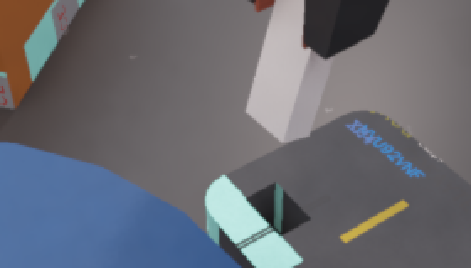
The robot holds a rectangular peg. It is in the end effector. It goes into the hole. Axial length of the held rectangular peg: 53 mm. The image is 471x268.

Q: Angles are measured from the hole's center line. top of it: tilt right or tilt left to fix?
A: left
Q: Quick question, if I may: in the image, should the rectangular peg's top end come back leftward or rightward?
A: It should come back 13° leftward.
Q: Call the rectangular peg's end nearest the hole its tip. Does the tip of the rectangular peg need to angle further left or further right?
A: Further right
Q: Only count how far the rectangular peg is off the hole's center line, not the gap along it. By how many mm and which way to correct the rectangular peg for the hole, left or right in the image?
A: 0.6 mm right
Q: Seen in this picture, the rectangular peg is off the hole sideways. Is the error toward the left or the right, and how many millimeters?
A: Toward the left, 0.6 mm
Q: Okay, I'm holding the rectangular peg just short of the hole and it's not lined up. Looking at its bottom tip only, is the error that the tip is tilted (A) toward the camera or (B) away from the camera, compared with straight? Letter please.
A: A
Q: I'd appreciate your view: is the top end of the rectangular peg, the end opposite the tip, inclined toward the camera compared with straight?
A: No
